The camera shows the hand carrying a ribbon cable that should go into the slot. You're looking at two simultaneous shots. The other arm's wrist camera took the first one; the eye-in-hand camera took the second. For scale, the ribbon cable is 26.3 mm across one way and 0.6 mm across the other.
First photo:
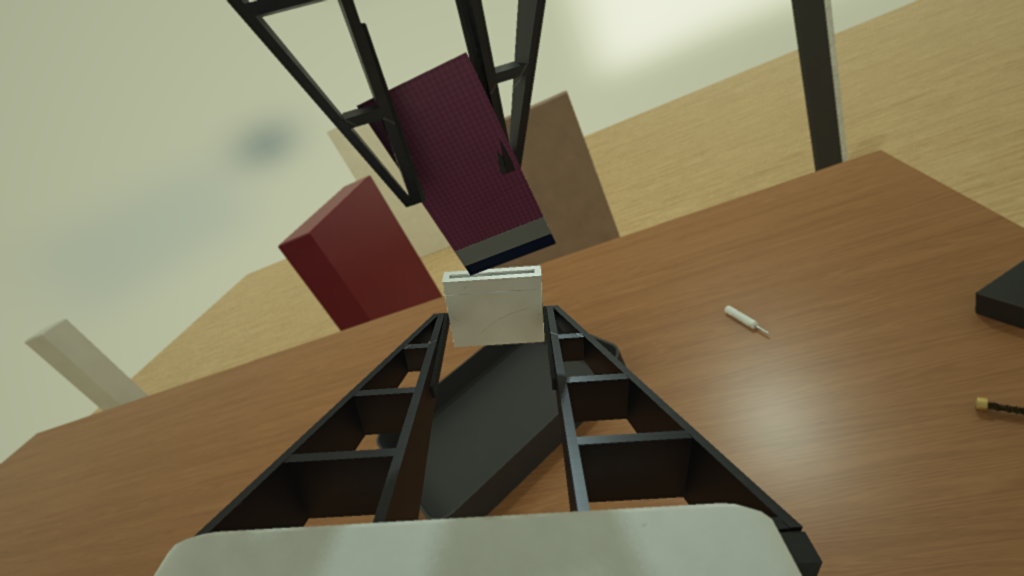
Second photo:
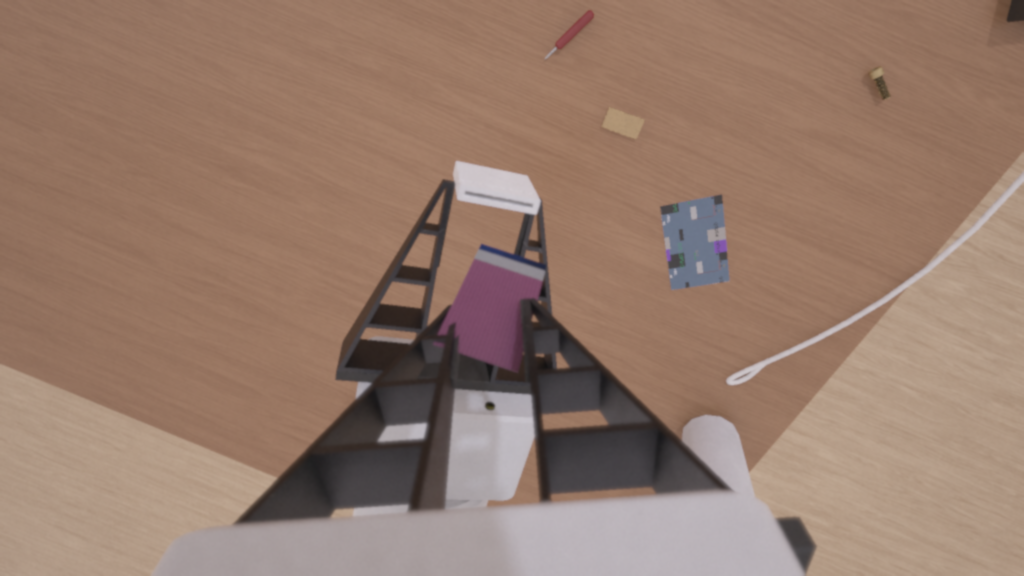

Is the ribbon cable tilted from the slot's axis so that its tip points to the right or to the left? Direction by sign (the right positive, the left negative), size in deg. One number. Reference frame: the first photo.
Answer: +20
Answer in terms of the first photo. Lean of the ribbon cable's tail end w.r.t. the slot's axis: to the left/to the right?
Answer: Left
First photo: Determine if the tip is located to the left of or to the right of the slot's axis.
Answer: Right
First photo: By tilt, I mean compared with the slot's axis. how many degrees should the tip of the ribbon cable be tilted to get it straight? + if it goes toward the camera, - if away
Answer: +10°
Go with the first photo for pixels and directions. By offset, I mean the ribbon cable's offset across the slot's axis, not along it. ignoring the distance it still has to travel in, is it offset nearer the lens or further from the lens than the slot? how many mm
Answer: nearer the lens, 15.8 mm
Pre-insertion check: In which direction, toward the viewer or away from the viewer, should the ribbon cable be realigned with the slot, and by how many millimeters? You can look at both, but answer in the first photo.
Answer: Away from the viewer, 15.8 mm
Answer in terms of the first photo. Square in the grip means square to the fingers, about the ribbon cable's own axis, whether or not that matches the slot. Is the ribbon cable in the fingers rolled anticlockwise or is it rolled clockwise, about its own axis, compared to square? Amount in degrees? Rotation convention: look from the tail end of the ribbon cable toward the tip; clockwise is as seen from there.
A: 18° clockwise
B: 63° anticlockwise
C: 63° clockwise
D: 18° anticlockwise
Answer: A
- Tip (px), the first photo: (512, 259)
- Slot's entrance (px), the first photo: (491, 273)
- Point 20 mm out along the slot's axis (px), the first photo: (485, 217)
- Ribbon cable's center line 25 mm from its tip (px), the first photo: (473, 190)
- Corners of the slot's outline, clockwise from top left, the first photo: (450, 275), (533, 269), (534, 272), (449, 278)
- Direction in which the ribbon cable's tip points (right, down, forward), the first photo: [0.39, 0.65, 0.65]
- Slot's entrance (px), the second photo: (499, 199)
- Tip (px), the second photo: (513, 254)
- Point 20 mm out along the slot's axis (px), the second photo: (507, 222)
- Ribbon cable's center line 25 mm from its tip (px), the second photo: (498, 295)
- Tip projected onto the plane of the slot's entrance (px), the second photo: (508, 238)
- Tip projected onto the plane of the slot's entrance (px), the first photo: (515, 299)
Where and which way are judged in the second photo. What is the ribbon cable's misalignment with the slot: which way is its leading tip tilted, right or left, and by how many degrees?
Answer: Right, 22 degrees
